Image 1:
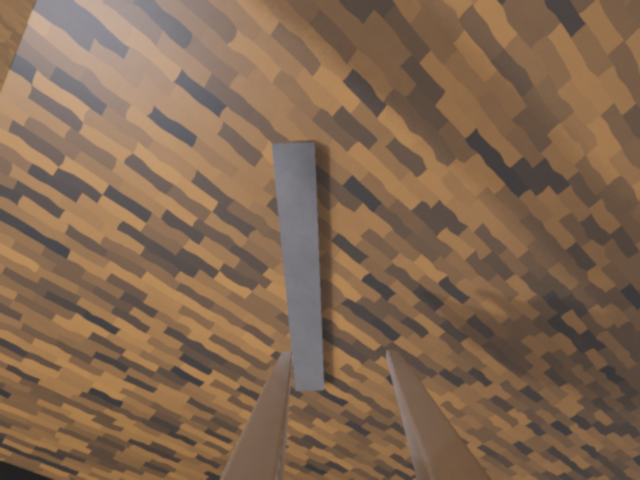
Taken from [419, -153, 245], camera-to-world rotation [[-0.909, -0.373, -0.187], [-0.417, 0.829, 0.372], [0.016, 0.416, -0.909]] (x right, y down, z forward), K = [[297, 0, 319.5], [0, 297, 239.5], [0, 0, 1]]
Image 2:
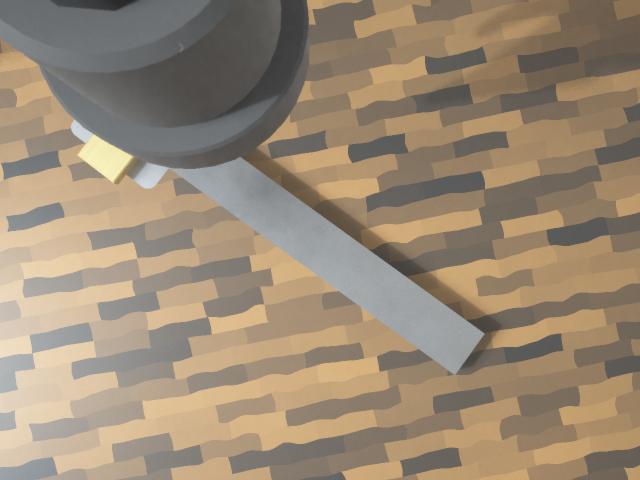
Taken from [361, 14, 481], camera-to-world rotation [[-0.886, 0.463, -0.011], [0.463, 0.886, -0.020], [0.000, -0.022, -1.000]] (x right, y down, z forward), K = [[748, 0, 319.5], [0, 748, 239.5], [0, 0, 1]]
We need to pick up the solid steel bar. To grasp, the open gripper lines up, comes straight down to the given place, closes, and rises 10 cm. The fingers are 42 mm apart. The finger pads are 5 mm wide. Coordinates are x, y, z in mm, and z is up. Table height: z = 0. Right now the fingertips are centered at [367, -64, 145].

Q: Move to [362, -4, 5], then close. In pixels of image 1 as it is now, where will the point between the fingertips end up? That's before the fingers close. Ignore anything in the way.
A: [305, 286]

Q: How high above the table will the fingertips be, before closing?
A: 5 mm

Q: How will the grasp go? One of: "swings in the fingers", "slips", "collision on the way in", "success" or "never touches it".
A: success

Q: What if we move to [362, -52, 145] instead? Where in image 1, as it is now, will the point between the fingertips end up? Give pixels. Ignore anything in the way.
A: [337, 376]

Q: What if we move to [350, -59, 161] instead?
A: [373, 404]

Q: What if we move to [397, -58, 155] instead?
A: [268, 361]

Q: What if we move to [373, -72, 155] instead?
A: [336, 356]

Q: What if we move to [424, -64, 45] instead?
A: [257, 223]

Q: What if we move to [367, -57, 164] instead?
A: [335, 403]

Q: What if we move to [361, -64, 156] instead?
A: [354, 378]

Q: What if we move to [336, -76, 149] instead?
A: [415, 364]
